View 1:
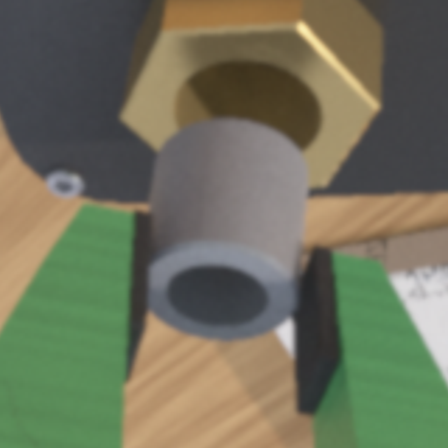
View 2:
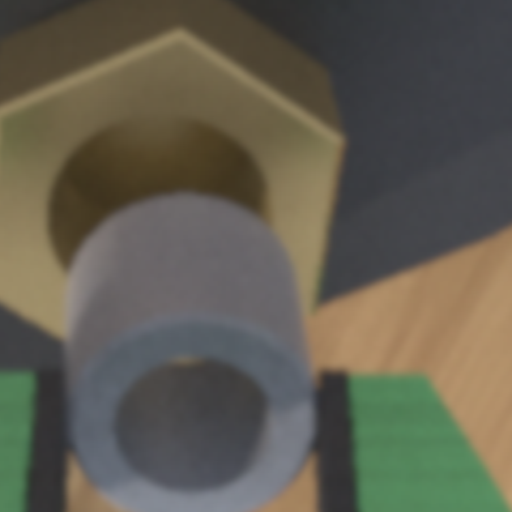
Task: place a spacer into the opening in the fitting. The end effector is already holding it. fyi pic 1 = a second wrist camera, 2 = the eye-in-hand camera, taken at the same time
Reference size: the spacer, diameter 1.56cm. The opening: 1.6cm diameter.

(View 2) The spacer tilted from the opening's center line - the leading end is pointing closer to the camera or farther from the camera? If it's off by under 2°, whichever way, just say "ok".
ok

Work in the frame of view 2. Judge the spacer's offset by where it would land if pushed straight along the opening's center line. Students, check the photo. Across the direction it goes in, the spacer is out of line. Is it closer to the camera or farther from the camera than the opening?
Farther

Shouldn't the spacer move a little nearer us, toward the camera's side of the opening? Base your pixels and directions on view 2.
Yes
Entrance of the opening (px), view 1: (247, 115)
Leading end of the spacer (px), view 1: (231, 172)
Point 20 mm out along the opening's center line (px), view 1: (231, 262)
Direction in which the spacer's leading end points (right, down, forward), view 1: [0.09, -0.80, 0.59]
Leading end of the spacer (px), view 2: (182, 299)
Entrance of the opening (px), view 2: (159, 219)
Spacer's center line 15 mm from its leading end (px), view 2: (193, 420)
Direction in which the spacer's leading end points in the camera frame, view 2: [-0.05, -0.57, 0.82]
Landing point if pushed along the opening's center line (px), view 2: (176, 233)
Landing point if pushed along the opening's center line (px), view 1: (239, 105)

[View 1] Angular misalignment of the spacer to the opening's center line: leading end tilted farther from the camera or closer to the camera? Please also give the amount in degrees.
0°
